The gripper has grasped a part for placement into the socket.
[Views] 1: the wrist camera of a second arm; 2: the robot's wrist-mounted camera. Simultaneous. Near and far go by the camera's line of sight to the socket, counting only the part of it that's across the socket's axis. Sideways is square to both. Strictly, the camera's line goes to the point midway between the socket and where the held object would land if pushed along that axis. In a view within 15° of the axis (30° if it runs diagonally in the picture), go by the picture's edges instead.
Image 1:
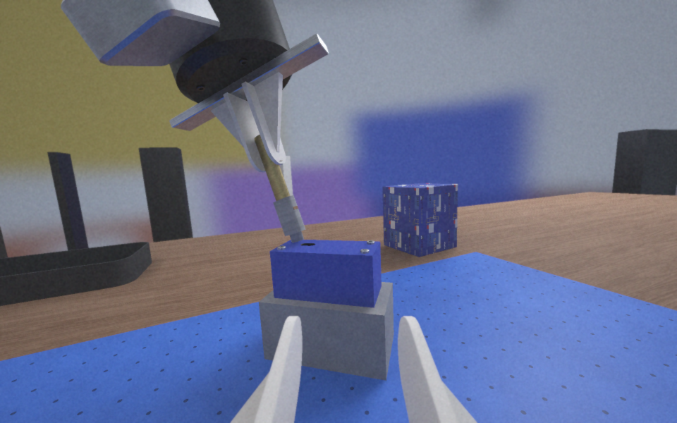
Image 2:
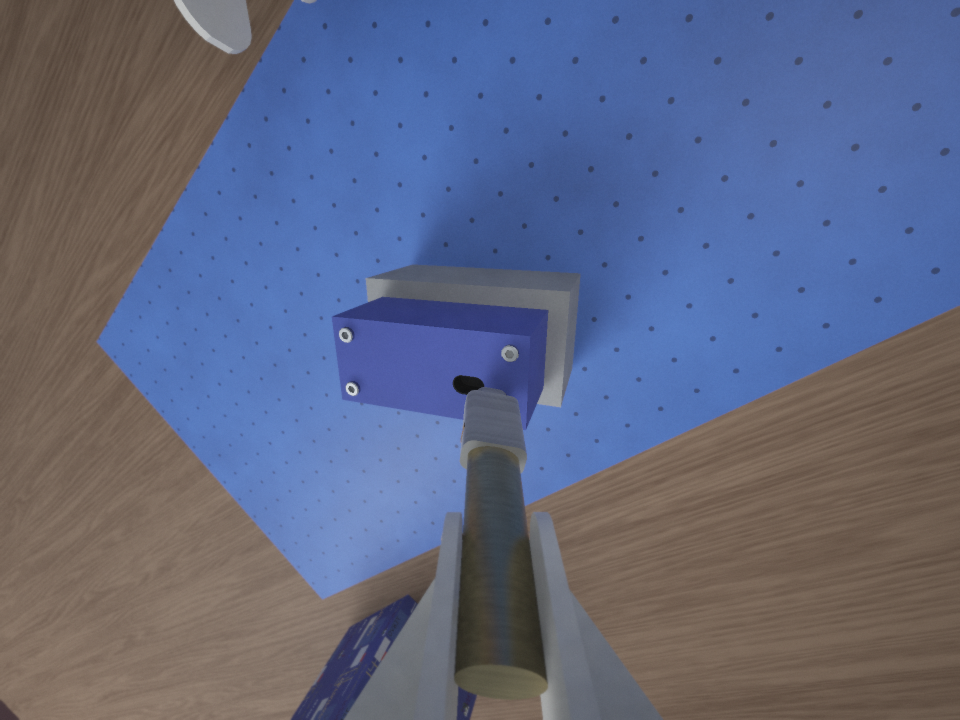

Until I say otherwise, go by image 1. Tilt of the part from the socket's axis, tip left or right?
right
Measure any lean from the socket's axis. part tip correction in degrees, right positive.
-15
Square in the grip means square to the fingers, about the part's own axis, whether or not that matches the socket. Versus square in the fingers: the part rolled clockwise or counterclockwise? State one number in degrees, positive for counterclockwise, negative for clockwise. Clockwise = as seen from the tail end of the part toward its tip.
-12
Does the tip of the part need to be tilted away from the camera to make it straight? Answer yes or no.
yes
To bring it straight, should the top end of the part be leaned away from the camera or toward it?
Lean it 9 degrees toward the camera.
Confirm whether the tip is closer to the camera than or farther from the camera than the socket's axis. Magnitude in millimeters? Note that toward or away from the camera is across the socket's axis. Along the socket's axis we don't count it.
farther, 4.7 mm
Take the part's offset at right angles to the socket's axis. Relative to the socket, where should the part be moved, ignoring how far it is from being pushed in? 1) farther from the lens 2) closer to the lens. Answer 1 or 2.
2
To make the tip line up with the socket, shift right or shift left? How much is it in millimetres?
right, 6.4 mm
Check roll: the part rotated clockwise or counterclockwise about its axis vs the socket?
clockwise
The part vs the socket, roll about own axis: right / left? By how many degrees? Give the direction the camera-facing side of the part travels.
left, 12°
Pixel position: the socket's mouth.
(307, 244)
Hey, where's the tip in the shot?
(298, 241)
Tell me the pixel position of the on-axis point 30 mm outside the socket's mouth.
(304, 200)
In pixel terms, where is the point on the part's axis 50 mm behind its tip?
(273, 172)
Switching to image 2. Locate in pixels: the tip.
(491, 395)
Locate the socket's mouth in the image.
(468, 385)
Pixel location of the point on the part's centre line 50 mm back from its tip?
(495, 523)
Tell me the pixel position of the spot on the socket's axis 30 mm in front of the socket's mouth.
(426, 435)
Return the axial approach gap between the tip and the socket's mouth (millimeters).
1.8 mm
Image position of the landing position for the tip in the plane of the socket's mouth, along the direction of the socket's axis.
(492, 393)
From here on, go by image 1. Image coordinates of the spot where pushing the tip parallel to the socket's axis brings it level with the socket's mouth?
(298, 243)
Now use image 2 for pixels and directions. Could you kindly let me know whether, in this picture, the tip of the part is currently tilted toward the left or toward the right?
The tip is tilted toward the left.
